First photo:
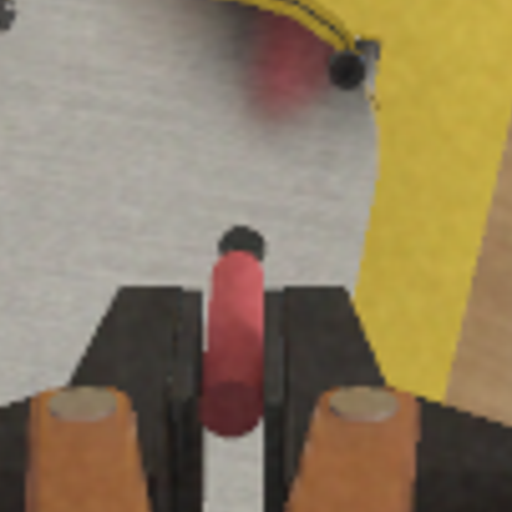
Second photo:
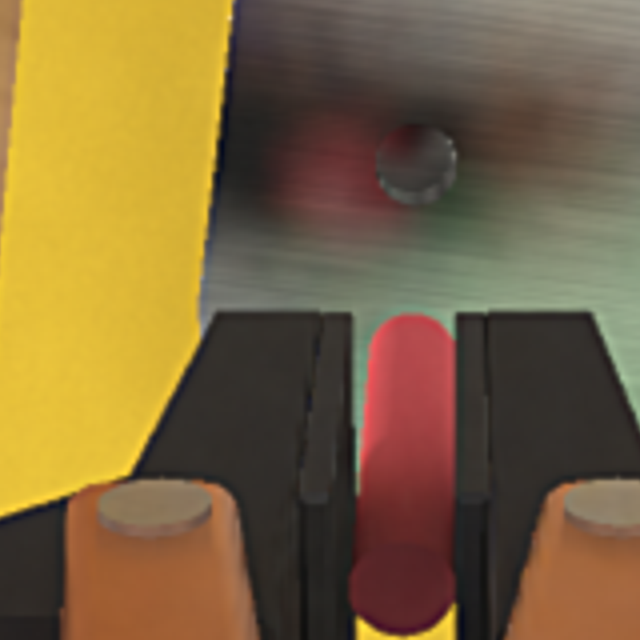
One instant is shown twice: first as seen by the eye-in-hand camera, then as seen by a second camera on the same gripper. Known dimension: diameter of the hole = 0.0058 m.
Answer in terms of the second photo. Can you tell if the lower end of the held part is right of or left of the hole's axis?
left
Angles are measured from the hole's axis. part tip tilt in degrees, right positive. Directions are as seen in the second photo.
4
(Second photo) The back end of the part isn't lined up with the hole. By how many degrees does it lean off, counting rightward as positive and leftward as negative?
-4°
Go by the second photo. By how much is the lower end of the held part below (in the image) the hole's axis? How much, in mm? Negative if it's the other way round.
7.7
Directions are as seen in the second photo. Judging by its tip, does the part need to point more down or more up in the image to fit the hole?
down
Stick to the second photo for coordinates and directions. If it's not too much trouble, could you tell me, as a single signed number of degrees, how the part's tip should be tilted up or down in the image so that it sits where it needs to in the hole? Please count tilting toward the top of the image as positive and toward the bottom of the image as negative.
-6°
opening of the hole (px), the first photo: (242,248)
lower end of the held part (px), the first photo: (237,276)
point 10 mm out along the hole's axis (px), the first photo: (234,284)
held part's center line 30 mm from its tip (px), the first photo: (231,392)
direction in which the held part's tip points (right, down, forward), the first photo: [0.00, -0.40, 0.92]
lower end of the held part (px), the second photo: (412,353)
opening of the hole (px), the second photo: (416,164)
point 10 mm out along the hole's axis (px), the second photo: (424,191)
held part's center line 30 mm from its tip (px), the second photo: (403,559)
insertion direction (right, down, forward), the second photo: [-0.07, -0.30, 0.95]
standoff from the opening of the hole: 23.7 mm
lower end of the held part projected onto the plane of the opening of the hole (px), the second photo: (393,271)
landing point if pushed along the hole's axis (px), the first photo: (255,188)
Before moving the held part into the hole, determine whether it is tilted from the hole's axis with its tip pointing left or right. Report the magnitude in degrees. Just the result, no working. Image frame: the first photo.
left, 3°
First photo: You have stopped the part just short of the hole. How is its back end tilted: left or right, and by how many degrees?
Right, 3°
